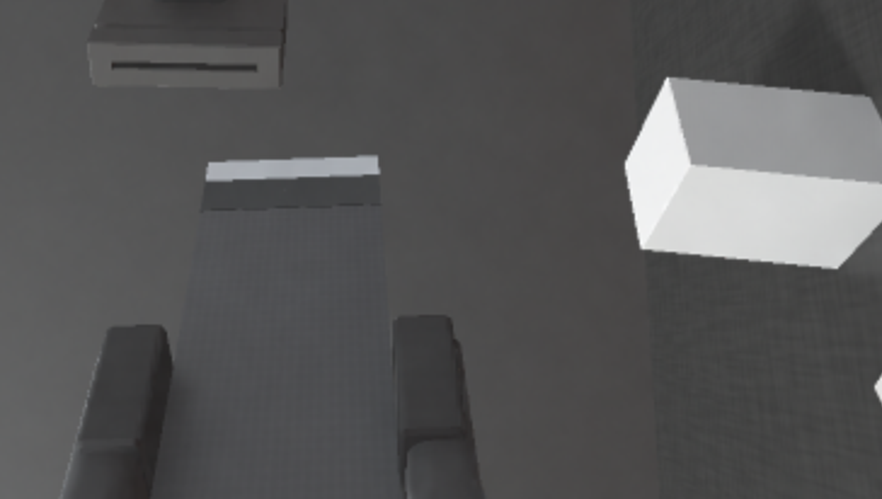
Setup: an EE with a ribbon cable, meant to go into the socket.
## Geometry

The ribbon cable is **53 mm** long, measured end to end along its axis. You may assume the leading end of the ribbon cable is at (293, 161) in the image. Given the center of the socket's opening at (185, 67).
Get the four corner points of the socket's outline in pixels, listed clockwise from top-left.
(112, 62), (257, 65), (257, 71), (113, 68)
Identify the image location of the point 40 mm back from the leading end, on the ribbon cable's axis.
(280, 402)
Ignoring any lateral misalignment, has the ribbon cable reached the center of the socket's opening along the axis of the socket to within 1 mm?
No
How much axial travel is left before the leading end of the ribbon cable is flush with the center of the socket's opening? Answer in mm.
29.1 mm
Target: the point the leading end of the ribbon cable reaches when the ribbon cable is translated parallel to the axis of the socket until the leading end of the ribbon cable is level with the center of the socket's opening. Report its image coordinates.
(300, 52)
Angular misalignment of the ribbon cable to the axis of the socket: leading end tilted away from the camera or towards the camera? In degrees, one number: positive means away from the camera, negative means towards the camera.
0
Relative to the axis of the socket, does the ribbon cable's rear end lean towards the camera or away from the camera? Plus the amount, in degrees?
0°
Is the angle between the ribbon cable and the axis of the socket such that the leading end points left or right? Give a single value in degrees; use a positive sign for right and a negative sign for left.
0
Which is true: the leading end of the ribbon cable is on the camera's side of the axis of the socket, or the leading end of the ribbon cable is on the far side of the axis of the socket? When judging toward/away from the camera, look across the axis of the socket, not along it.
Camera's side
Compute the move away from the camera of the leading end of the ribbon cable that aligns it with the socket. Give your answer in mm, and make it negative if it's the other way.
7.6
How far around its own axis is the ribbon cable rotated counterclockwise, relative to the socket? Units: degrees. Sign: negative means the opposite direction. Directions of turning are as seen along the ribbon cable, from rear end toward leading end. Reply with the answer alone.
4
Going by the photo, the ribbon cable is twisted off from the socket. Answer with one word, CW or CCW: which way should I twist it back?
CW
